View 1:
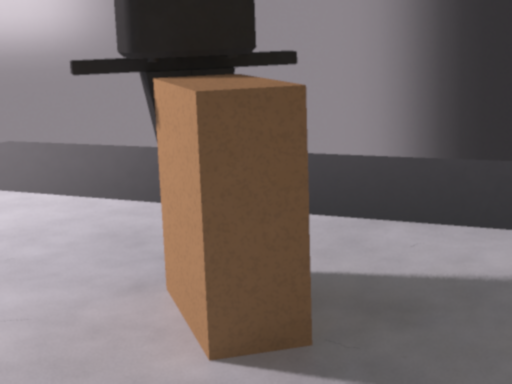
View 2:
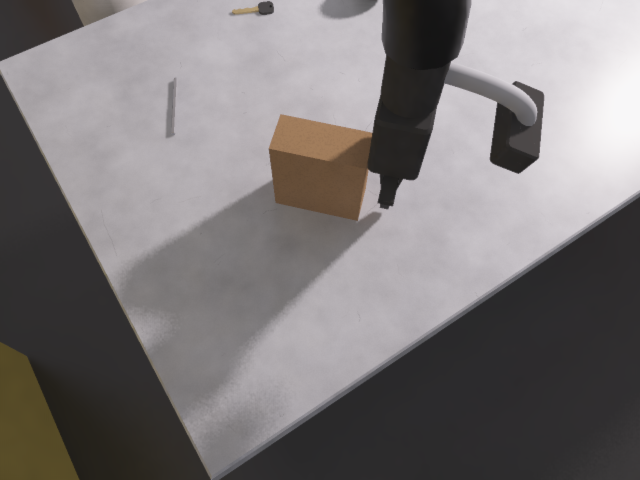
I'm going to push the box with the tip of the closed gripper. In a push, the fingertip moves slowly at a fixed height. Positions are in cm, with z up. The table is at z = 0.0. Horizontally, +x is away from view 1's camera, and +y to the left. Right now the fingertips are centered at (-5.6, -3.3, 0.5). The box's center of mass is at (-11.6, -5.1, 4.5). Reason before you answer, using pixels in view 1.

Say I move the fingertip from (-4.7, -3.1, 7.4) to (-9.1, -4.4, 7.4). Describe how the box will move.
Center of mass: (226, 201)
Path: (184, 108) to (206, 118)
The line of the push goes through the center of mass.
That leaves almost no lever to turn it.
Answer: It slides along with almost no turn.
